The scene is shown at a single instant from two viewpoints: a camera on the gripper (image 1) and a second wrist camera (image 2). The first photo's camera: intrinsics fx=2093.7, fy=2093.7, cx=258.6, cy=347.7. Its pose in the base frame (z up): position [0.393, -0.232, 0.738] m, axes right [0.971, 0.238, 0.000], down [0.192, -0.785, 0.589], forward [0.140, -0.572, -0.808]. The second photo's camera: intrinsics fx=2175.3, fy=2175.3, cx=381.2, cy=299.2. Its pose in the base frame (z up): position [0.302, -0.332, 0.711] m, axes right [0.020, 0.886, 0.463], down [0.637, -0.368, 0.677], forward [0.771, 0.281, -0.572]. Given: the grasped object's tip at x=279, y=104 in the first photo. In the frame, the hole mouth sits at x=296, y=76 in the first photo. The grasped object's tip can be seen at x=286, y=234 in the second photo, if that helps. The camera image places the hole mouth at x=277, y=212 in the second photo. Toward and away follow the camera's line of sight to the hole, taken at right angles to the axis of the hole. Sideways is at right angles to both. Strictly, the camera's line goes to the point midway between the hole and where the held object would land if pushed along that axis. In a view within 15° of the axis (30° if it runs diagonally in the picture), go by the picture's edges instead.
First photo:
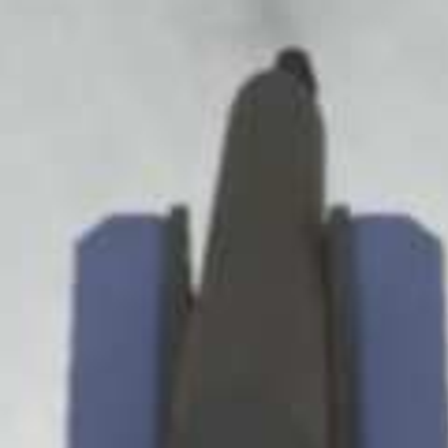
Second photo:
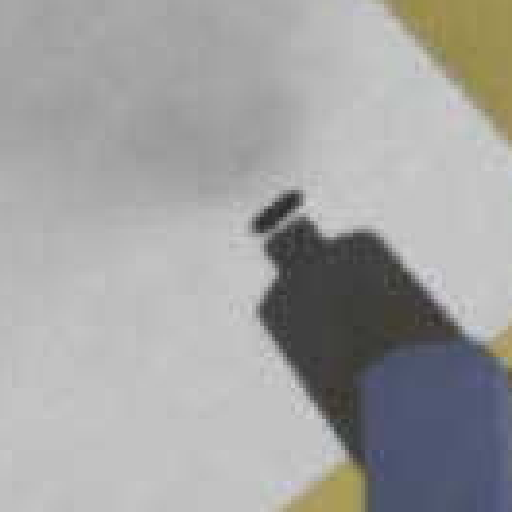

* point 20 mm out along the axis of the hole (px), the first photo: x=301, y=250
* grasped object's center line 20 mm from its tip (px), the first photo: x=264, y=269
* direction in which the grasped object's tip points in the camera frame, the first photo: [0.05, -0.55, 0.83]
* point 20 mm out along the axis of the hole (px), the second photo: x=417, y=423
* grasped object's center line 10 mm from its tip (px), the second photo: x=359, y=330
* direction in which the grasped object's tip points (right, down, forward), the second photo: [-0.49, -0.63, 0.60]
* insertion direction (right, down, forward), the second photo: [-0.46, -0.68, 0.57]
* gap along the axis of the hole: 2.9 mm
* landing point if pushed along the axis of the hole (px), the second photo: x=267, y=206
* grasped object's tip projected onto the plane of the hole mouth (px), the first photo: x=278, y=82

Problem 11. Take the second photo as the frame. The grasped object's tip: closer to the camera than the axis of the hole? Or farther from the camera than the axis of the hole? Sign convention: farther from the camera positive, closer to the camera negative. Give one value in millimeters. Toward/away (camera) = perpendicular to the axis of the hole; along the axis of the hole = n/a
-1.2

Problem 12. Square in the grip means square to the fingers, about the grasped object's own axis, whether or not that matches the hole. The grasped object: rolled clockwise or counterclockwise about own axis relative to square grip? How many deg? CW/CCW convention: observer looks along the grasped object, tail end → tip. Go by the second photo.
2° counterclockwise

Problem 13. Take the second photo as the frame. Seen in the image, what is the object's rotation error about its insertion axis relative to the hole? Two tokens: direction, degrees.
clockwise 12

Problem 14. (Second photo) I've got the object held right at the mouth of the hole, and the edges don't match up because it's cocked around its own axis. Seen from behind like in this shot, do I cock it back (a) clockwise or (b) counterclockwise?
b

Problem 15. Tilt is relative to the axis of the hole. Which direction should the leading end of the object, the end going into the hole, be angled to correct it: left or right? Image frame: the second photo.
right

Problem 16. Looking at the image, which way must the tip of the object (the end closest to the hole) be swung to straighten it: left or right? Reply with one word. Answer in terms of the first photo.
left

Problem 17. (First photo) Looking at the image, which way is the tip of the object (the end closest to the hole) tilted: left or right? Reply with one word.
right
